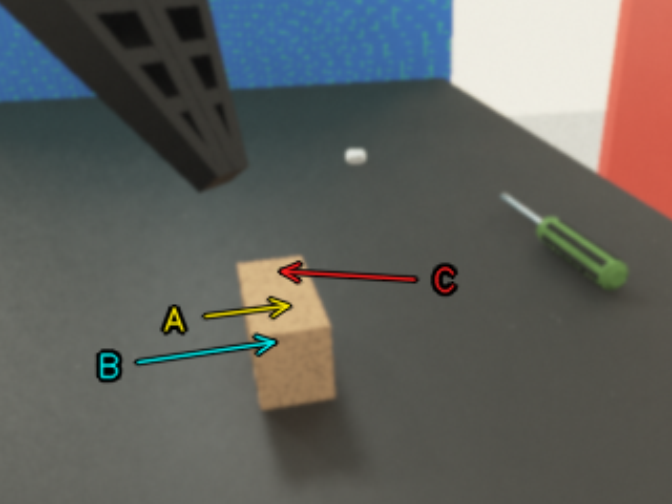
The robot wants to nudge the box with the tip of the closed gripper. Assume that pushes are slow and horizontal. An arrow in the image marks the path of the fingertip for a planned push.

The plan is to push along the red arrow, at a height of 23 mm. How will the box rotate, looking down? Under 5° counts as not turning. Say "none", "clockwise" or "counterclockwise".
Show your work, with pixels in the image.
The push goes from [414, 279] to [282, 271].
In the image, it goes mostly left.
The center of mass is at [282, 326]. Projected to the push's height, it's at [280, 308].
The push's line passes above the center of mass.
Pushing left, above the center of mass, turns it counterclockwise.
Answer: counterclockwise
